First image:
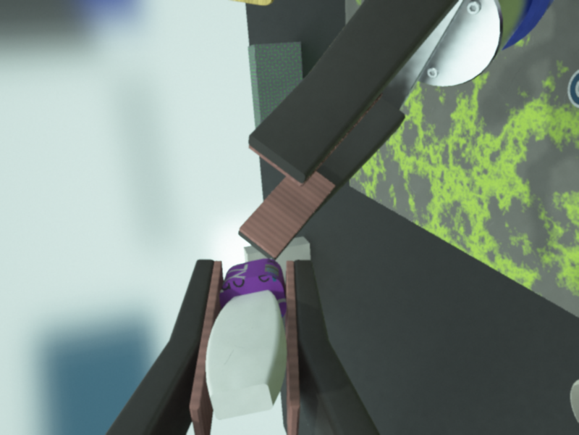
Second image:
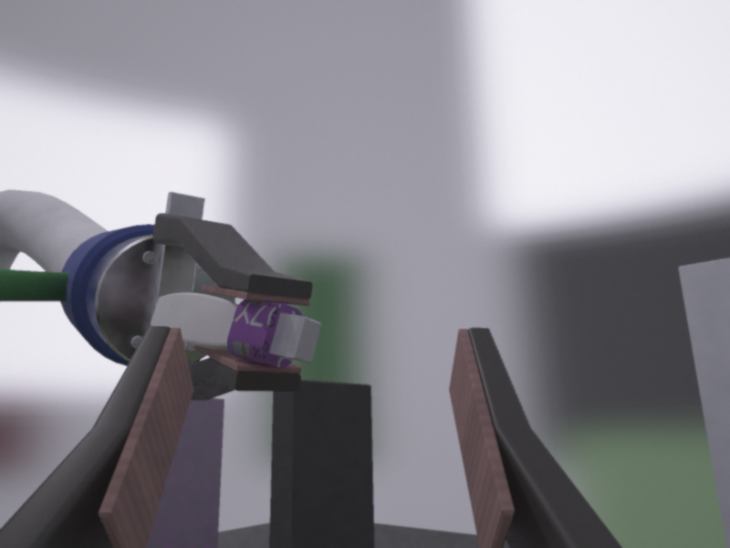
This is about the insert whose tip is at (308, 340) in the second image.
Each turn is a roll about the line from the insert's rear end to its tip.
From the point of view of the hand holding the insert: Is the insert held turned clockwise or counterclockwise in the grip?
counterclockwise
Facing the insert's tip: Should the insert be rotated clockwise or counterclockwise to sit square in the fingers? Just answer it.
counterclockwise
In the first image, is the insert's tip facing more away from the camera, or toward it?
away
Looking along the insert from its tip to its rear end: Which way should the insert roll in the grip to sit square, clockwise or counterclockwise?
counterclockwise
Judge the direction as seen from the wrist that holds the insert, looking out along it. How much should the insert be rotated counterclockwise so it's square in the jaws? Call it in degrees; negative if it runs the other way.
-12
